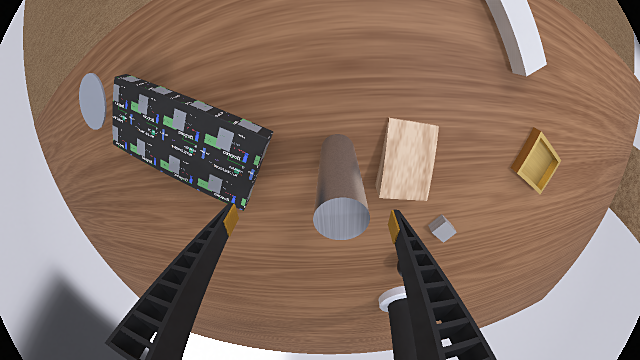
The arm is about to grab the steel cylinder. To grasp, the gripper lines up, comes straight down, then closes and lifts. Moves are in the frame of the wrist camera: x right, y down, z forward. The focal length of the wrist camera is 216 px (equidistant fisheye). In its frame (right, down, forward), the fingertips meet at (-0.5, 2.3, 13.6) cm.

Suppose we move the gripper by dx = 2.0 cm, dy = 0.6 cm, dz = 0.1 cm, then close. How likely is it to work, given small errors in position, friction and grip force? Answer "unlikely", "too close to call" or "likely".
too close to call

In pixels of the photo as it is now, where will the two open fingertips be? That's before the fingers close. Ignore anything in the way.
(265, 220) and (415, 224)
